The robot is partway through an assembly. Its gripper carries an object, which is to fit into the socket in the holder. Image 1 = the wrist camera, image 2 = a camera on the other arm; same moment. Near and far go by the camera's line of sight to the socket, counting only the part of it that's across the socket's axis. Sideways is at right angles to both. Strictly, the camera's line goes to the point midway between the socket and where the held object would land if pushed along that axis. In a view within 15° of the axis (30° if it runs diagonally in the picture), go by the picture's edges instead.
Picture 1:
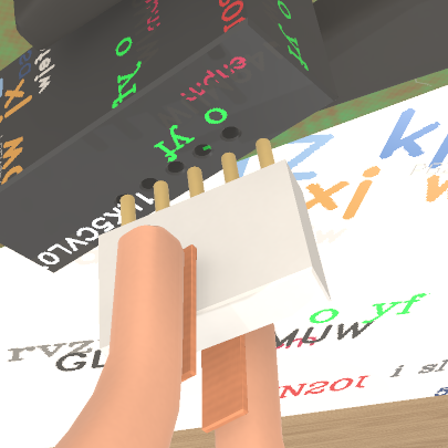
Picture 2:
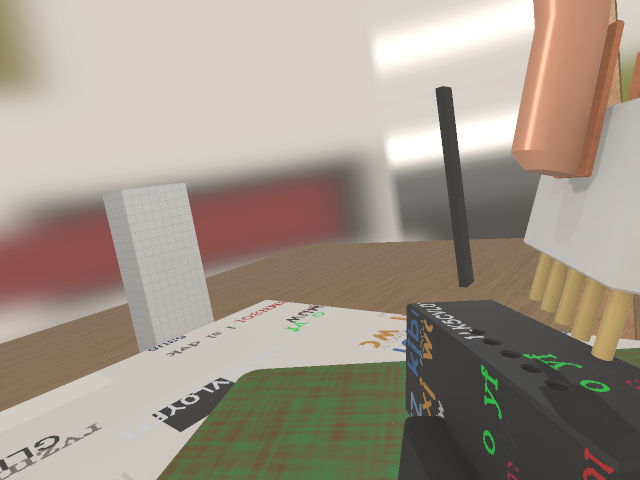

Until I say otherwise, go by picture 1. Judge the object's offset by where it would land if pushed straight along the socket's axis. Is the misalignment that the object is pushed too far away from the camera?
No
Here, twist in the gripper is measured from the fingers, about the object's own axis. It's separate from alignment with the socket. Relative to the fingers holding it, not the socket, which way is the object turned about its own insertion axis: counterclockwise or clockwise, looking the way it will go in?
Clockwise
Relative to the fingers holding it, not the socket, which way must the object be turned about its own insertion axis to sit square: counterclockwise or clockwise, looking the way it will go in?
Counterclockwise
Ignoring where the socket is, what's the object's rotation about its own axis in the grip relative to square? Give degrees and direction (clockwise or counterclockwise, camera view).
16° clockwise
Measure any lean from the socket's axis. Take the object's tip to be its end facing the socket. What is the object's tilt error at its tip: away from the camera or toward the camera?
The tip is off by 11° away from the camera.
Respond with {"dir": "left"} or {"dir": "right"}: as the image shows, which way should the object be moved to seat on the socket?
{"dir": "left"}
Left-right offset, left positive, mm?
-2 mm
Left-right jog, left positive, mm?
2 mm
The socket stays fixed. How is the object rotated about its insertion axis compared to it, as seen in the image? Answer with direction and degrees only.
clockwise 16 degrees
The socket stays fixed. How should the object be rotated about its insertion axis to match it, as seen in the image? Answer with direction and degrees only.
counterclockwise 16 degrees
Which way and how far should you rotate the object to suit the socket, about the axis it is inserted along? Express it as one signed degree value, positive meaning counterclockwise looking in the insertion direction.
+16°
